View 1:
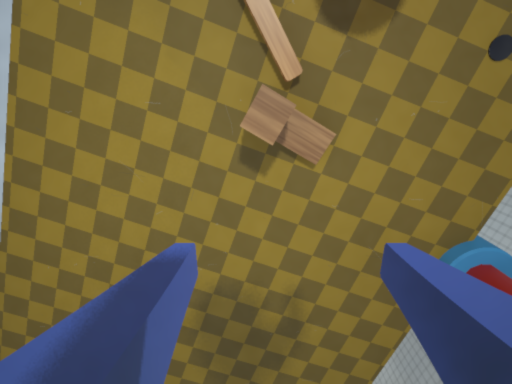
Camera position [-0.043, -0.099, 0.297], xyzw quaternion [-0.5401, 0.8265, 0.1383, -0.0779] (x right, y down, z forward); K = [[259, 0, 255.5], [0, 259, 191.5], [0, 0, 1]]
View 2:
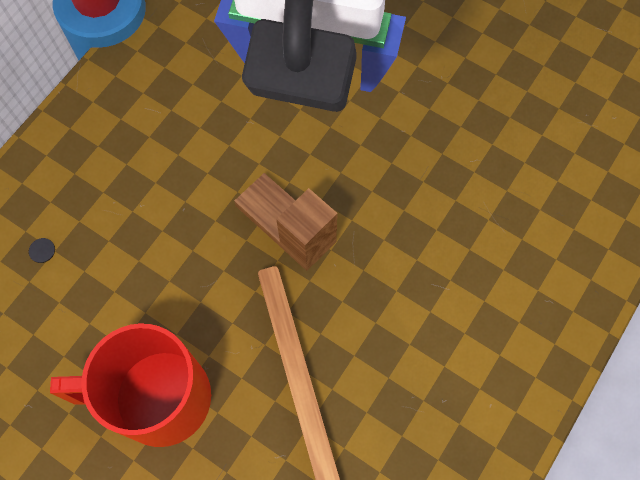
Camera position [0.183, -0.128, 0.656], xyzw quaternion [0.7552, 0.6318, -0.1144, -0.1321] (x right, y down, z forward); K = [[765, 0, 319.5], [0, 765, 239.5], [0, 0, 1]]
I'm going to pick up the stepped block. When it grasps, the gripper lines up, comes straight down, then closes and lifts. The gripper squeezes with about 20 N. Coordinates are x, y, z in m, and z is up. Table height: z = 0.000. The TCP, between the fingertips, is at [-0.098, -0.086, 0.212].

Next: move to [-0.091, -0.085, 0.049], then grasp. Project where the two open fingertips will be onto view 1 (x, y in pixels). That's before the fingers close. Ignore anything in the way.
[231, 160] and [304, 159]

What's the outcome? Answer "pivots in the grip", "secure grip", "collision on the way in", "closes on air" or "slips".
closes on air
